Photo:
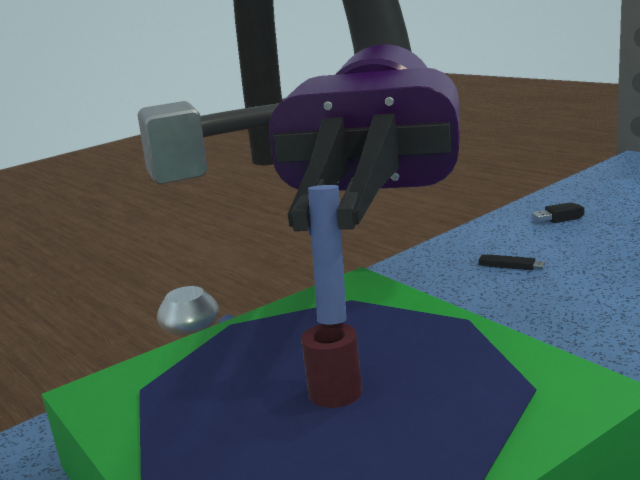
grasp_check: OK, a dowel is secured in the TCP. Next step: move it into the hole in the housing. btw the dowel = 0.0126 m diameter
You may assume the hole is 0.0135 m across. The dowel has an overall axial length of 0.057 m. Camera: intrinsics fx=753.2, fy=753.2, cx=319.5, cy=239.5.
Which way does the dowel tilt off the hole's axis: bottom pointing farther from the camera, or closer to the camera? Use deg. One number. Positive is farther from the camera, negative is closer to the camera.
-8.7

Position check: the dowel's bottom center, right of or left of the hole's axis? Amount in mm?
right, 2.0 mm

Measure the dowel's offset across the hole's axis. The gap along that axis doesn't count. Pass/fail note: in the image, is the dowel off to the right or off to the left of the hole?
Off to the right

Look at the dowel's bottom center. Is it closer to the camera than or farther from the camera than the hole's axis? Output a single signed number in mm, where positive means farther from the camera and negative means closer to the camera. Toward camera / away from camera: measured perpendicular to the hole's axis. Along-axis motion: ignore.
9.0

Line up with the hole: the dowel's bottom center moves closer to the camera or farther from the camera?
closer

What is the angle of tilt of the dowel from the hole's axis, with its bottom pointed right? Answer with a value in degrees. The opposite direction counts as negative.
-2.7

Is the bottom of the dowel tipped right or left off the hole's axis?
left

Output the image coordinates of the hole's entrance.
(328, 335)

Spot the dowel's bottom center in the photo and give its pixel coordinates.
(331, 319)

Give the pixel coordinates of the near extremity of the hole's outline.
(329, 343)

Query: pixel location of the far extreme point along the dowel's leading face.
(331, 315)

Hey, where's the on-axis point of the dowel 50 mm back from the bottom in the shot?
(324, 204)

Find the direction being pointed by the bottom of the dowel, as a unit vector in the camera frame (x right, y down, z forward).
[0.06, 0.98, 0.21]

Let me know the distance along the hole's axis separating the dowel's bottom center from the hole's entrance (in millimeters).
2.7 mm

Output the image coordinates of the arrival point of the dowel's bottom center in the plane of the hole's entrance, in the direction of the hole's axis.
(332, 325)

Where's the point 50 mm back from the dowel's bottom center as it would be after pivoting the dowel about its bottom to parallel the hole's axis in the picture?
(319, 209)

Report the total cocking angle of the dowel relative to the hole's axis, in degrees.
9.1°
